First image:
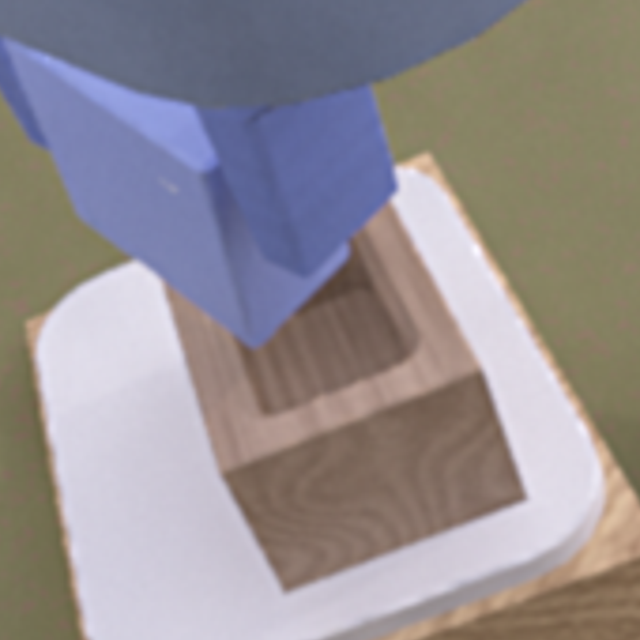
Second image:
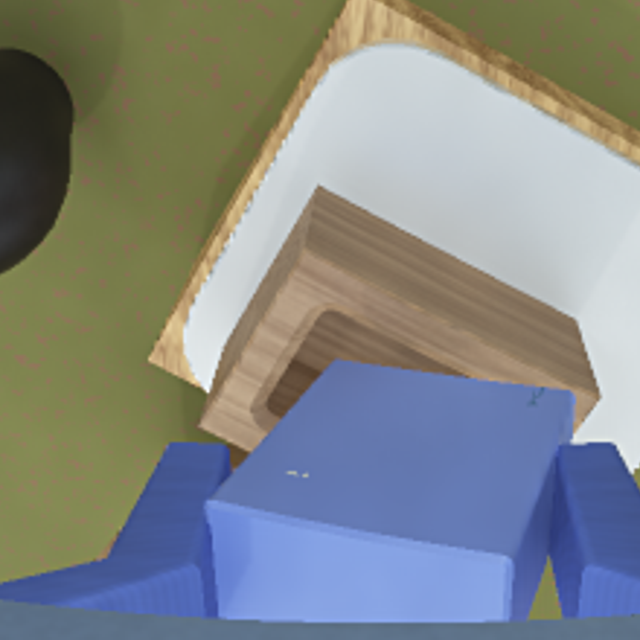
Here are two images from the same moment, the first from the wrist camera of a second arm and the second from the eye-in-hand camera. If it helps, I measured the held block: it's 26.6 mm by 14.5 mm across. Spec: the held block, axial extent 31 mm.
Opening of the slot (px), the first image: [294, 290]
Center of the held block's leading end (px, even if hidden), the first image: [209, 234]
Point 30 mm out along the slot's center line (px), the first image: [199, 75]
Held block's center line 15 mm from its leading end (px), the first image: [183, 151]
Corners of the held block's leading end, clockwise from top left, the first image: [81, 214], [167, 133], [345, 255], [255, 346]
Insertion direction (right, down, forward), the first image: [0.39, 0.72, 0.58]
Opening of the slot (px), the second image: [398, 417]
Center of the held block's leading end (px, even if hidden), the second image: [449, 433]
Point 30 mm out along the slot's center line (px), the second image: [397, 581]
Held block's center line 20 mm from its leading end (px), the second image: [392, 531]
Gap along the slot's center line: 9.2 mm
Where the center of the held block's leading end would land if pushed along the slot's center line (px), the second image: [446, 390]
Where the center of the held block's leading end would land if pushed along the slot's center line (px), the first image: [237, 293]
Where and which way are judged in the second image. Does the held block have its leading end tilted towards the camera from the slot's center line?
No
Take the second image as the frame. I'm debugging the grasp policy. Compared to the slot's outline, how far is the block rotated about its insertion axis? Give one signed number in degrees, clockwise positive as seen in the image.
-30°
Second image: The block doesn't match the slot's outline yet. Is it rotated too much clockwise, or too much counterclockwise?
It's rotated too much counterclockwise.
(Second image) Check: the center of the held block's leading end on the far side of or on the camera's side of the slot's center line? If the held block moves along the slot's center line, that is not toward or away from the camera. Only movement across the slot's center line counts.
Camera's side
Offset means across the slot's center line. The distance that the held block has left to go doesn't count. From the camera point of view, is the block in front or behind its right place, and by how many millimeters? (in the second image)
In front, 3.4 mm
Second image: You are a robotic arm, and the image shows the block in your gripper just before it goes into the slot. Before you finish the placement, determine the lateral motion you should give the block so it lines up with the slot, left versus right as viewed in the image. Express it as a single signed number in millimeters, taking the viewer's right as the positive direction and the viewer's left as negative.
-5.6 mm
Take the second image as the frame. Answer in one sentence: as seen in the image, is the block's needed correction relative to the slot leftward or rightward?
Its needed correction is leftward.
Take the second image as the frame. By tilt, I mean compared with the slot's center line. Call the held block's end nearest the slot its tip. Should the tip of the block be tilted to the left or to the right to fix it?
The tip should be tilted to the left.
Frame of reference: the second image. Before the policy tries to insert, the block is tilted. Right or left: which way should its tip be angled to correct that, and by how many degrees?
Left, 17 degrees
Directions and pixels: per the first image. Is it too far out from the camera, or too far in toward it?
Too far out from the camera, 3.2 mm.
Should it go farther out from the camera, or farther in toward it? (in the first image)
Farther in toward the camera, 3.2 mm.
